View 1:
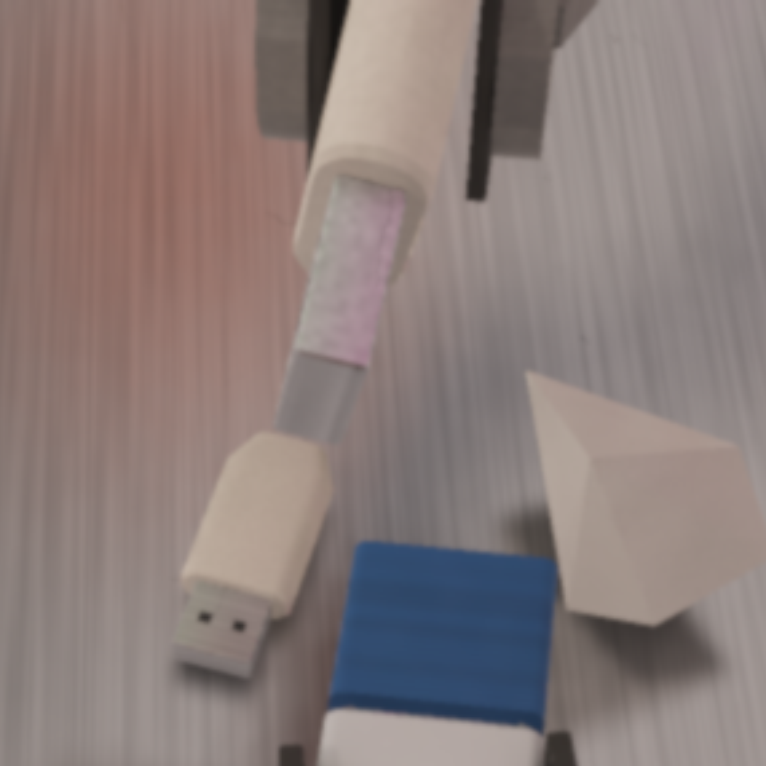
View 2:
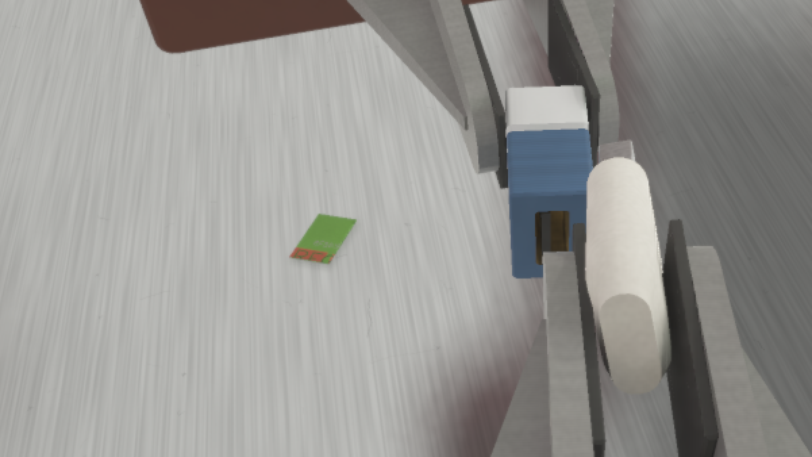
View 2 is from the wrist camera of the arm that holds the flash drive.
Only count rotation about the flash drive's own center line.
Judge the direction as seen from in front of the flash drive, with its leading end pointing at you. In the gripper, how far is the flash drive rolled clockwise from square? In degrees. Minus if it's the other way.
10
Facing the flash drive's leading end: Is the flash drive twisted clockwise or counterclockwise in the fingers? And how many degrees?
10 deg clockwise
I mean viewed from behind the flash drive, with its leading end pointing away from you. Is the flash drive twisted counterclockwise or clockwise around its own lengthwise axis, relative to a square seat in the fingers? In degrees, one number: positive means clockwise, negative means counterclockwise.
-10
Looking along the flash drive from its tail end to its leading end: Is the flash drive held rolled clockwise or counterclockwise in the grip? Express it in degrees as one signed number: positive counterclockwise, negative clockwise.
10
